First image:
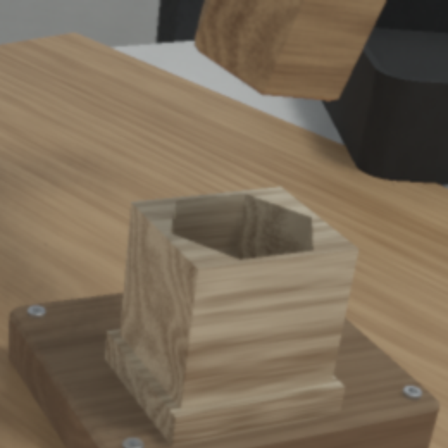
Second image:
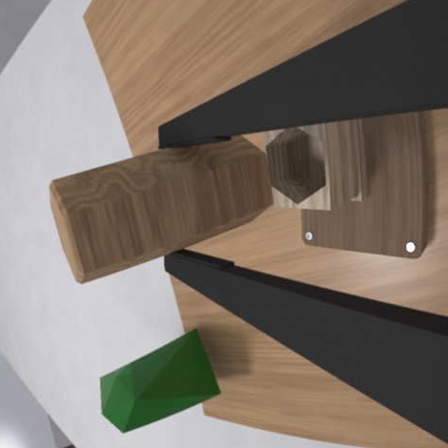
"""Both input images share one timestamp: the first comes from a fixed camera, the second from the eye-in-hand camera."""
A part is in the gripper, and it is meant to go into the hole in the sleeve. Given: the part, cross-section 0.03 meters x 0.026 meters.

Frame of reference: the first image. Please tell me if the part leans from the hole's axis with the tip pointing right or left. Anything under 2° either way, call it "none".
left
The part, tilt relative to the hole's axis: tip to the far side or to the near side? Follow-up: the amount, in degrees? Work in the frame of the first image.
9° to the far side
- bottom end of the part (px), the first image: (266, 58)
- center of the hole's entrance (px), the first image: (242, 224)
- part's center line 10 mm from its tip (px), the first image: (288, 5)
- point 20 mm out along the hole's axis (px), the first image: (257, 121)
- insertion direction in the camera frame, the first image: [-0.09, 0.83, 0.55]
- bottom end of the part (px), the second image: (246, 175)
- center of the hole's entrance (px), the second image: (294, 164)
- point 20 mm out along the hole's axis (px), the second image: (266, 171)
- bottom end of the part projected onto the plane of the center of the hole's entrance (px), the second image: (294, 164)
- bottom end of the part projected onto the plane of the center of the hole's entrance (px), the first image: (242, 225)
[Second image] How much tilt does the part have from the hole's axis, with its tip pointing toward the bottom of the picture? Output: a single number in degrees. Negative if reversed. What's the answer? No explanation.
-5
